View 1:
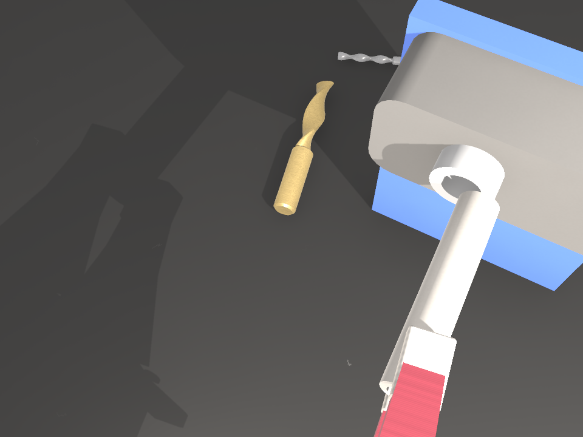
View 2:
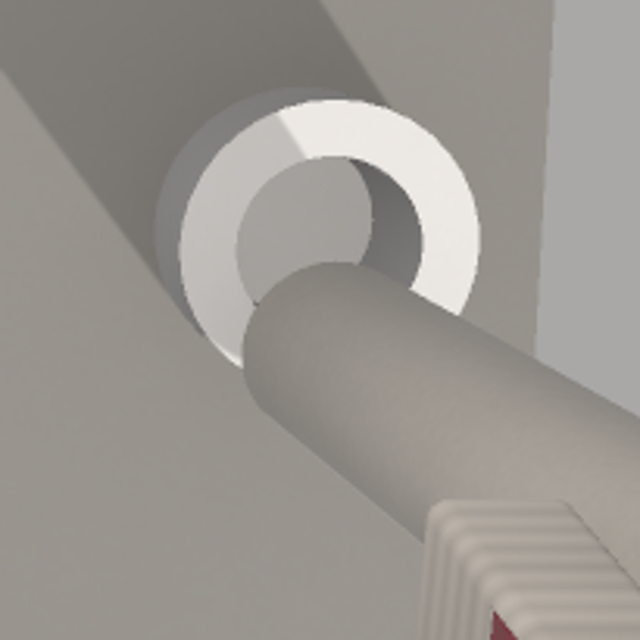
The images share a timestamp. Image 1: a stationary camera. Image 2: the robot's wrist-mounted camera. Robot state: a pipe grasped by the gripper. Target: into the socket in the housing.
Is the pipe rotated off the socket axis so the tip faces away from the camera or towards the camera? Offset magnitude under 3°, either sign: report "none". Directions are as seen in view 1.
Away
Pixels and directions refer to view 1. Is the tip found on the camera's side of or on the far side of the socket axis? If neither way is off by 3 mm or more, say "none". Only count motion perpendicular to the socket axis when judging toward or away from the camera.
none
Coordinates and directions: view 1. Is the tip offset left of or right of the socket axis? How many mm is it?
Right, 7.7 mm
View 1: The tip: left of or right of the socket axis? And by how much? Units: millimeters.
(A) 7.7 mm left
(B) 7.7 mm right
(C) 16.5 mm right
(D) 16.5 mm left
B
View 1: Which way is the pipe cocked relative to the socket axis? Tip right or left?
Left
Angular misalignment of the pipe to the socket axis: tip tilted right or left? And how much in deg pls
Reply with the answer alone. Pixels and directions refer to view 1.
Left, 2°
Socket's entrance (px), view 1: (461, 188)
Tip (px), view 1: (478, 204)
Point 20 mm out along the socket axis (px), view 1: (439, 235)
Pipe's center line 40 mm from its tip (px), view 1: (439, 301)
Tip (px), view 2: (331, 350)
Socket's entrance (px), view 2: (329, 248)
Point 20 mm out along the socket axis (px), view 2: (406, 295)
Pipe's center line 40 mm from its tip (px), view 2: (557, 505)
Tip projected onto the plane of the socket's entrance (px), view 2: (321, 343)
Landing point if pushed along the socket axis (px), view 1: (481, 197)
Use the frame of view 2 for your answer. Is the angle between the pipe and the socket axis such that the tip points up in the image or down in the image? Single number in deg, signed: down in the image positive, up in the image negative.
-2
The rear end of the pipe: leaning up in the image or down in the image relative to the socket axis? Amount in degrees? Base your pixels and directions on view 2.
Down, 2°
